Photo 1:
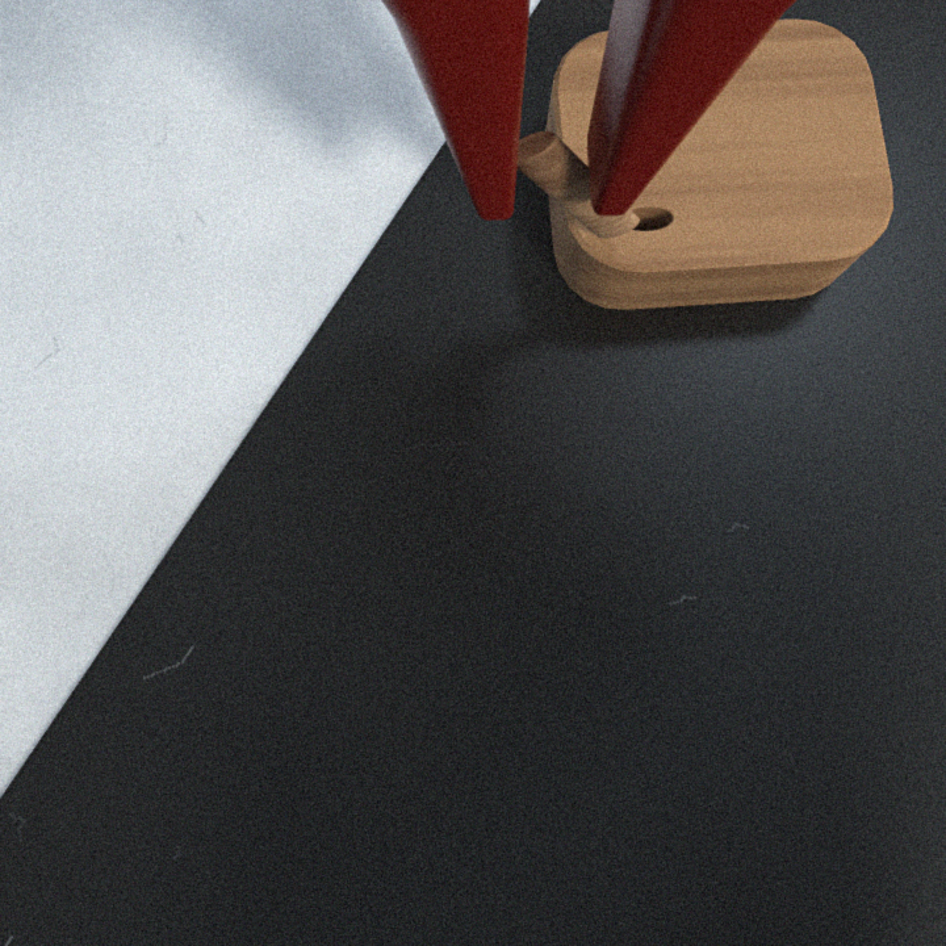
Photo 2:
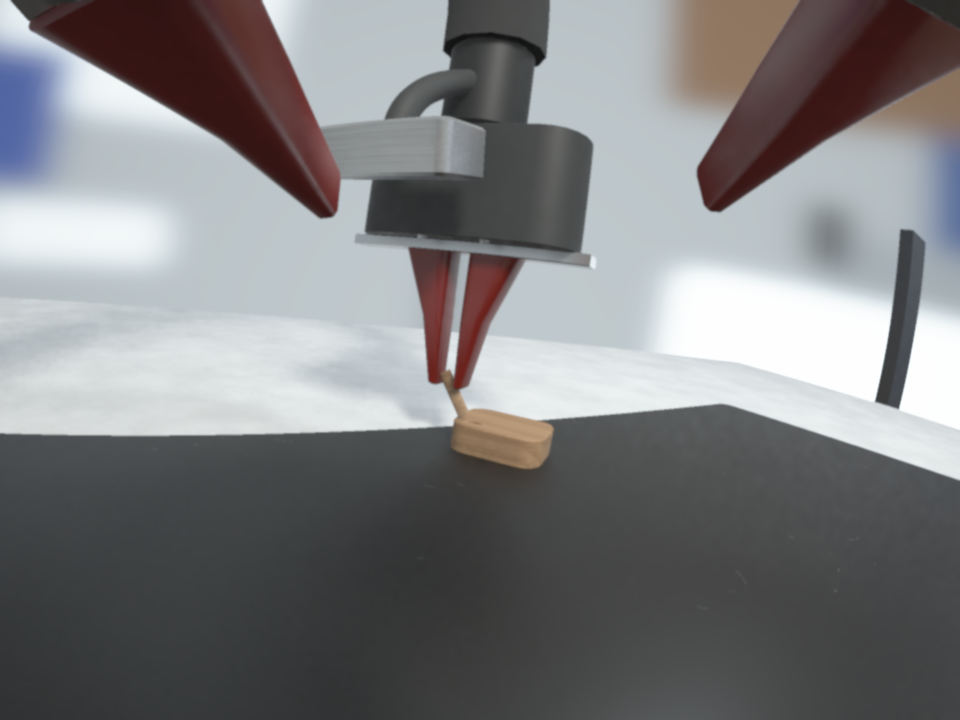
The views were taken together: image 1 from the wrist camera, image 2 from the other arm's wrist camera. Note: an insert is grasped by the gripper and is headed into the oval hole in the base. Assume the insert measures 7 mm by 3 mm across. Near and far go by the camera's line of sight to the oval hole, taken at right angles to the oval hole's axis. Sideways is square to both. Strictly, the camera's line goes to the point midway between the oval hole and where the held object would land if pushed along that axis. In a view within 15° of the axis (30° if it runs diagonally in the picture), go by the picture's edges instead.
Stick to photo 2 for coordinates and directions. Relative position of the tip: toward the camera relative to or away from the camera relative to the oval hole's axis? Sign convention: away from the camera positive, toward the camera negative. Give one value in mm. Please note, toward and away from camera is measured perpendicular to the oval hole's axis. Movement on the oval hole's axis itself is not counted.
-0.8
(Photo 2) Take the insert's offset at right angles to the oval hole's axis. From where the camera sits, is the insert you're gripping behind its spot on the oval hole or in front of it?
In front
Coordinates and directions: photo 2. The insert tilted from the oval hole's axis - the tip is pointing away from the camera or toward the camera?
toward
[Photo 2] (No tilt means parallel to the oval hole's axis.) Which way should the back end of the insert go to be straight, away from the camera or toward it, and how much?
Toward the camera, 14 degrees.
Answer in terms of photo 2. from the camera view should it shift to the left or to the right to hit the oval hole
to the right
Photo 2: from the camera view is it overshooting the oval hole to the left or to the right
to the left
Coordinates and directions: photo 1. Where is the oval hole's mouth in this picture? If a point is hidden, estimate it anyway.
x=646, y=218
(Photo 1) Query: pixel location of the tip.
x=617, y=226
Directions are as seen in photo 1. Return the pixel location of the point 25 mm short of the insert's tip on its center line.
x=533, y=149
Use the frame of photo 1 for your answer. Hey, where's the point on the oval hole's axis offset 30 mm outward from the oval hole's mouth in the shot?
x=705, y=88
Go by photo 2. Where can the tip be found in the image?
x=464, y=415
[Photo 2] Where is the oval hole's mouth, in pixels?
x=474, y=422
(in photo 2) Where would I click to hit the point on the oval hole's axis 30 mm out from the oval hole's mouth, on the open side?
x=482, y=367
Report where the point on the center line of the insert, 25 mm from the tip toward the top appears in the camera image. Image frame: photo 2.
x=445, y=372
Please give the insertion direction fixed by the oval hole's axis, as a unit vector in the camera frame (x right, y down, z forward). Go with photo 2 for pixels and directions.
[-0.14, 0.98, 0.16]
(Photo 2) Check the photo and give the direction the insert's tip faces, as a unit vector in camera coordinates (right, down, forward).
[0.41, 0.91, -0.06]
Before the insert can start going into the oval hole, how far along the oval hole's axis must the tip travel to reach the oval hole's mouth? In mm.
3.1 mm
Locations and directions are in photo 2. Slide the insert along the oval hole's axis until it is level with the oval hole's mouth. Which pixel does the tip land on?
x=463, y=421
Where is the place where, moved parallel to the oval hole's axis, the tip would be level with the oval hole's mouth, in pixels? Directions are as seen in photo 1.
x=613, y=237
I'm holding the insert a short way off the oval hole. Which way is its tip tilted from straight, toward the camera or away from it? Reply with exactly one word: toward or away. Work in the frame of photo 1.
away
